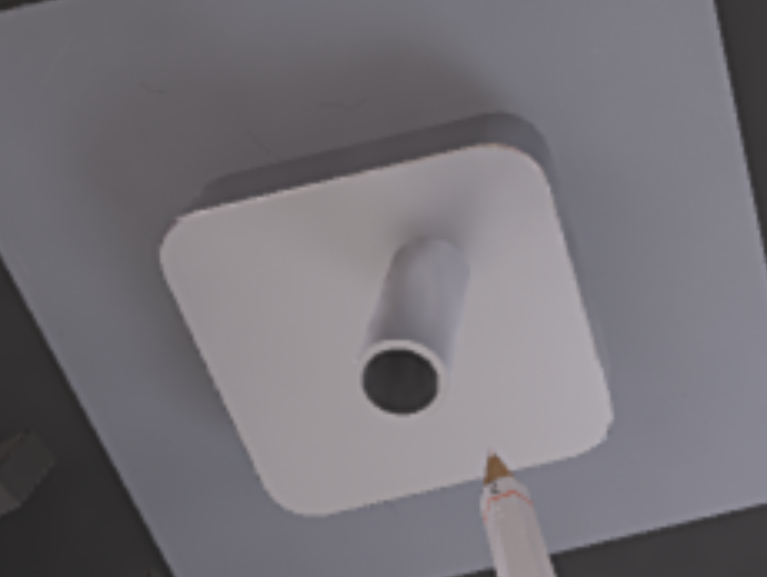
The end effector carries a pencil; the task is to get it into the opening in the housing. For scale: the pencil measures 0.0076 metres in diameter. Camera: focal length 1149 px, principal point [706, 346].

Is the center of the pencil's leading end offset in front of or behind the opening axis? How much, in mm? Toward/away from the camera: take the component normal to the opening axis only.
7.3 mm behind

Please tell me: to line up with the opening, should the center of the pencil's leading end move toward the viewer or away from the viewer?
Toward

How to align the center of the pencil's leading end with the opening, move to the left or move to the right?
Left

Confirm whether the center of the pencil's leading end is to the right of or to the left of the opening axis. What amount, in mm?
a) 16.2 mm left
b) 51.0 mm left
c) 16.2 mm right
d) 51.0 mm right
c

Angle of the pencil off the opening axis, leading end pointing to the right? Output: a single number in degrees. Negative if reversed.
-11

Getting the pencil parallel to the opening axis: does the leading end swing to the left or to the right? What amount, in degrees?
11 deg right
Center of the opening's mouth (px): [400, 382]
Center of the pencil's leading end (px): [490, 450]
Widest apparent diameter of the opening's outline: 78 px
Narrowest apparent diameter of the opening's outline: 66 px
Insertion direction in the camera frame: [-0.11, -0.45, 0.89]
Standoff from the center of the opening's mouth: 4.4 mm
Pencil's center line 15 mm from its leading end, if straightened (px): [484, 502]
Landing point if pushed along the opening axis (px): [492, 436]
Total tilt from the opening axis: 12 deg
